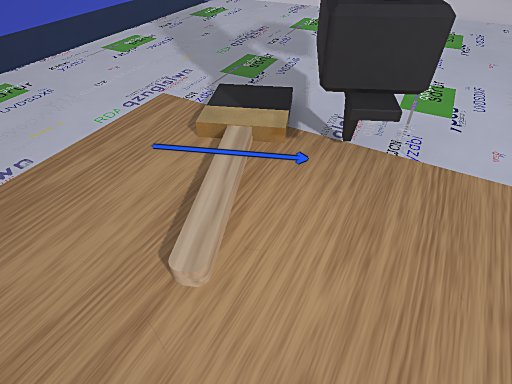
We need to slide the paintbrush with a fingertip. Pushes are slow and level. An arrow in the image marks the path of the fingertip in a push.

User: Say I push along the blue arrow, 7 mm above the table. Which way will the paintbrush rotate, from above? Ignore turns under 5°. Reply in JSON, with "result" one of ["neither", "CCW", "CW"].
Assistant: {"result": "CCW"}
